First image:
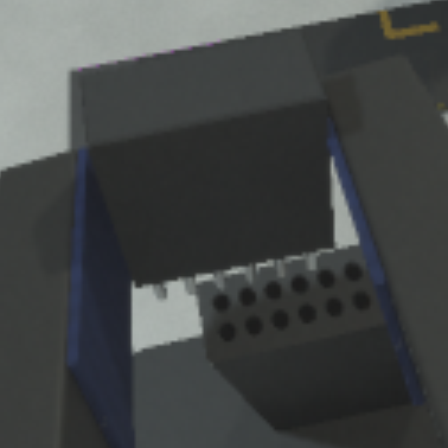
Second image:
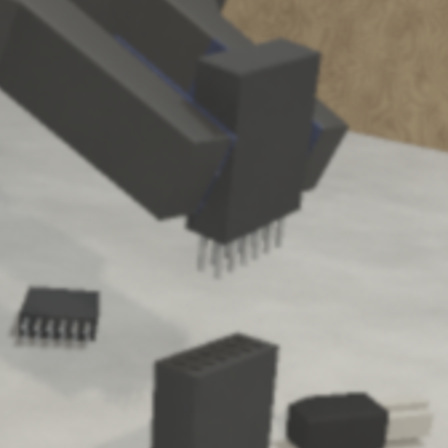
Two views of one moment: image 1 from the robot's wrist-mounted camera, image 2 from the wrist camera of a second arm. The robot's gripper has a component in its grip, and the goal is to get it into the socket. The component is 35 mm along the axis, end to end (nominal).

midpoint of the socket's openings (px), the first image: x=289, y=301
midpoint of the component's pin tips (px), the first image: x=233, y=265
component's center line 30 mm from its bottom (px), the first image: x=203, y=114
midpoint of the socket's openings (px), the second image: x=219, y=353
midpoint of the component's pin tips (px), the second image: x=240, y=257
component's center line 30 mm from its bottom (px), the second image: x=259, y=84
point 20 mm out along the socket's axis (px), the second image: x=227, y=241
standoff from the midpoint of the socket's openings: 16.6 mm
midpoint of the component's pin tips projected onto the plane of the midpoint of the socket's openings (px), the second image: x=233, y=349
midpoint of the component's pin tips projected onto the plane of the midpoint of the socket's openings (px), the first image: x=260, y=306

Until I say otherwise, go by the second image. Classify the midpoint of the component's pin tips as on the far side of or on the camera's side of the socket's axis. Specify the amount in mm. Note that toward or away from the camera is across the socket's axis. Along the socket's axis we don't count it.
far side, 2.9 mm

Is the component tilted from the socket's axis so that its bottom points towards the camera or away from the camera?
away

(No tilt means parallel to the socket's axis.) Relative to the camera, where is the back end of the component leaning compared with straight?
Toward the camera

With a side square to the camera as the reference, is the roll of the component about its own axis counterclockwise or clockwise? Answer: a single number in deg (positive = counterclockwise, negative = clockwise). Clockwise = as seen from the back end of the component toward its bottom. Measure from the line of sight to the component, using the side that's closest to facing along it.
-33

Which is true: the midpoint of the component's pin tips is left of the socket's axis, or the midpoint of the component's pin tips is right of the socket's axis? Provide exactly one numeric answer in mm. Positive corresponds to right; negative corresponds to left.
2.4

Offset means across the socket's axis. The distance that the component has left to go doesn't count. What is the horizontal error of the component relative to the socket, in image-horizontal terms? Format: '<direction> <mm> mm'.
right 2.4 mm

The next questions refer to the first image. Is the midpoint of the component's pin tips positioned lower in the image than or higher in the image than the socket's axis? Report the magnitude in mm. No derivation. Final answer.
lower, 0.2 mm

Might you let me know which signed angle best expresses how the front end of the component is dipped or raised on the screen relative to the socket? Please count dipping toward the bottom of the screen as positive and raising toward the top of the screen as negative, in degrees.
+9°

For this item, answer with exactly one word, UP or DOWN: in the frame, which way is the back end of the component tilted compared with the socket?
UP
